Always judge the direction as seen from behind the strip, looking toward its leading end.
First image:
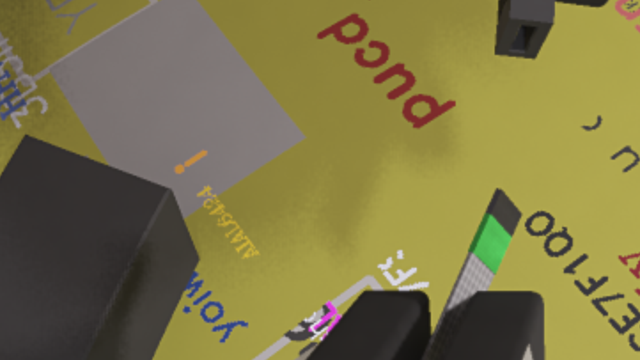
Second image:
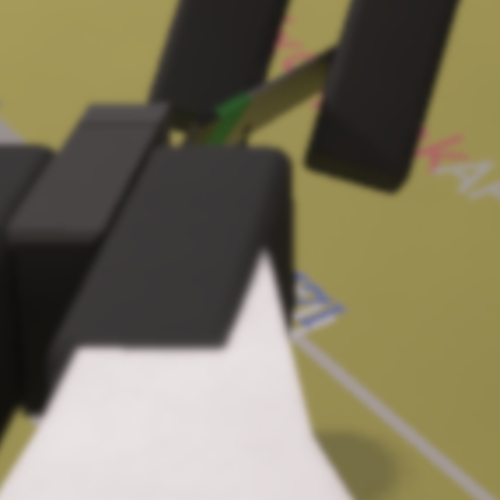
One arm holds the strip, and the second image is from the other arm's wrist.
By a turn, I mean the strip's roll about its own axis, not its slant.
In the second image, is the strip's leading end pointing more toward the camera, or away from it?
Toward

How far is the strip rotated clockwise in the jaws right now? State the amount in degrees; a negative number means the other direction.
-16

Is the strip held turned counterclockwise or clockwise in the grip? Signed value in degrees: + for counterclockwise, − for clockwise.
16
